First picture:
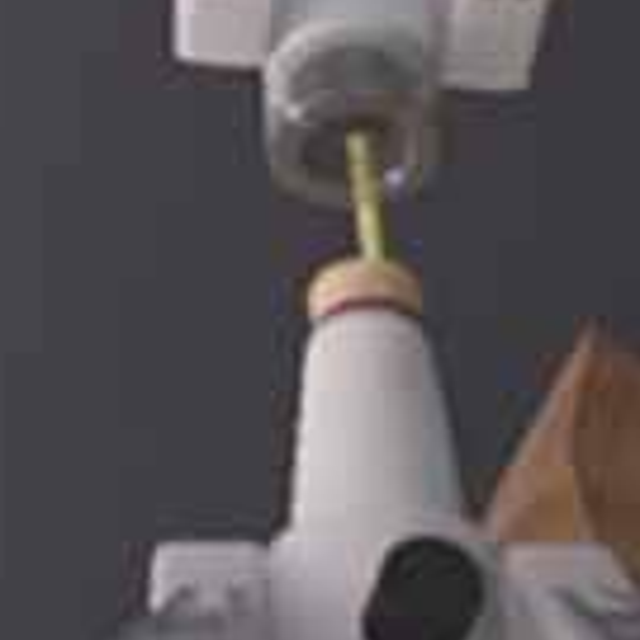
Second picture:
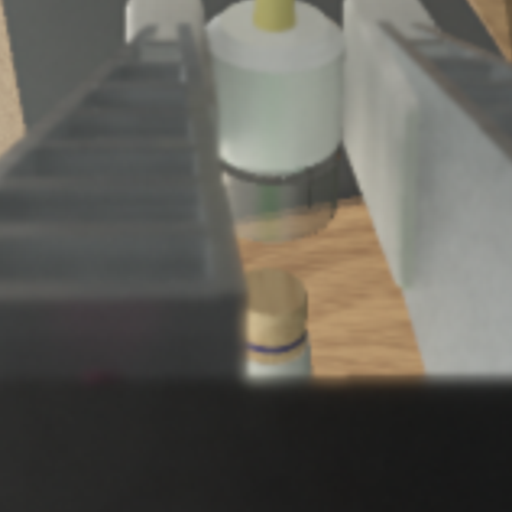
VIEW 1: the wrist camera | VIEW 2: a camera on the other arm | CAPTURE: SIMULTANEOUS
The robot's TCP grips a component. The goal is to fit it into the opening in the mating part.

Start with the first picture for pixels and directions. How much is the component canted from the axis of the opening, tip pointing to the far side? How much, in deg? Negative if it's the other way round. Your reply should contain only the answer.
0
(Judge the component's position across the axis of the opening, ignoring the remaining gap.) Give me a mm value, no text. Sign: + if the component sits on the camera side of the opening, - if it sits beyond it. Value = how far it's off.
-2.4
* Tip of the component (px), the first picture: (365, 291)
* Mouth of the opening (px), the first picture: (355, 152)
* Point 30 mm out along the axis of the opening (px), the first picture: (371, 420)
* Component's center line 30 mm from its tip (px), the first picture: (382, 588)
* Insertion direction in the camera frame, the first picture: [0.00, -0.78, 0.63]
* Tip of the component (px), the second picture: (269, 291)
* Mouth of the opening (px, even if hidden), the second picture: (268, 202)
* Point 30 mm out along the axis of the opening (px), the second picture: (262, 405)
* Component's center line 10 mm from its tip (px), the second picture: (267, 356)
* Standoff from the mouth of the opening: 14.5 mm
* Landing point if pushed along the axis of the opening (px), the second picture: (272, 191)
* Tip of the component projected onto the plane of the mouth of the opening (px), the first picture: (358, 169)
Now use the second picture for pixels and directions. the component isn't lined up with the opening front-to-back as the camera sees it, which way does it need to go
forward, toward the camera
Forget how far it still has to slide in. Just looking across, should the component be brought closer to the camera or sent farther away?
closer
